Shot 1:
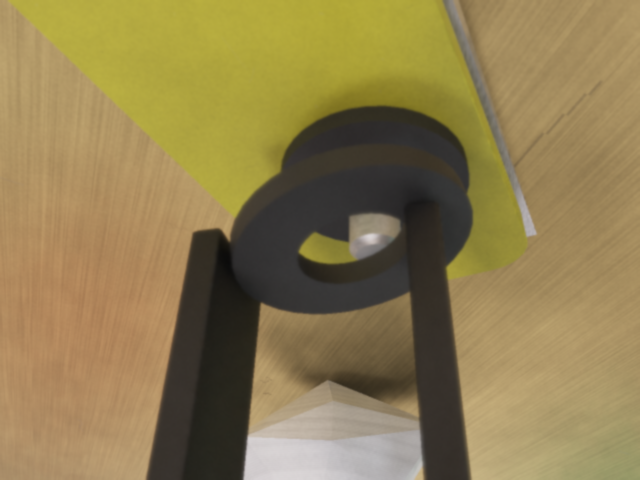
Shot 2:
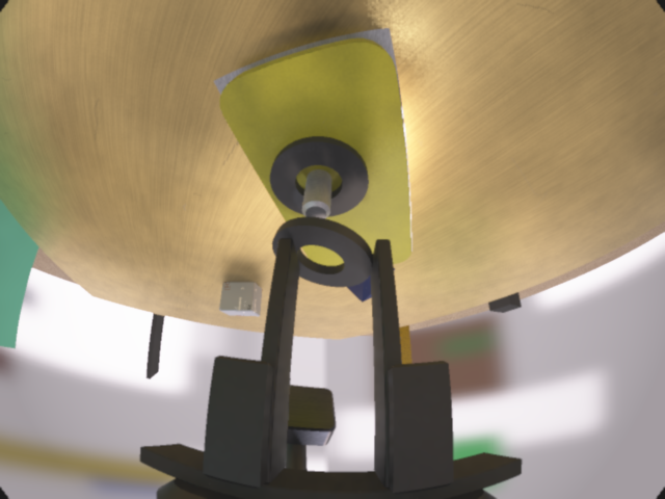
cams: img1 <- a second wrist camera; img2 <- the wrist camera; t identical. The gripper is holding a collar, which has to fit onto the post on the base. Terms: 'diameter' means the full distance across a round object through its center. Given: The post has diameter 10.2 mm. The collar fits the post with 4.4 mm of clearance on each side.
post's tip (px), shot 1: [375, 254]
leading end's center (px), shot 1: [348, 230]
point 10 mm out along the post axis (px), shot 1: [377, 299]
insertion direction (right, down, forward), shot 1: [0.03, -0.82, 0.57]
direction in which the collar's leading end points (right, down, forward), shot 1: [-0.19, -0.79, 0.59]
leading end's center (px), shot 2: [323, 251]
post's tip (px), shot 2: [315, 213]
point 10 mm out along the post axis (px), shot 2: [313, 235]
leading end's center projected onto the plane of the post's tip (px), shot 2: [323, 241]
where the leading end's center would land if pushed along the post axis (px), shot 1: [348, 205]

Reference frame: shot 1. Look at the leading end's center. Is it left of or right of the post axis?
left

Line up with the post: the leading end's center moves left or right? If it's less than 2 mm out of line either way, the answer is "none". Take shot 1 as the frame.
right

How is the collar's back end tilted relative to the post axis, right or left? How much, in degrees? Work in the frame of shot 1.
right, 12 deg

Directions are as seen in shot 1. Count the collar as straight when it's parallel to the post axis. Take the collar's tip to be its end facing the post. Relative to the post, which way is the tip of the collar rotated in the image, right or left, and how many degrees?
Left, 12 degrees

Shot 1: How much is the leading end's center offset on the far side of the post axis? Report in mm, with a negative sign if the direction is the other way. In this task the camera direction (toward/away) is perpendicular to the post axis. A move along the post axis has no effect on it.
-15.6

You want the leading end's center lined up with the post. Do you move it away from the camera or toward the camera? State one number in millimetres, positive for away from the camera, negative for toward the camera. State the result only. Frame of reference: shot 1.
15.6
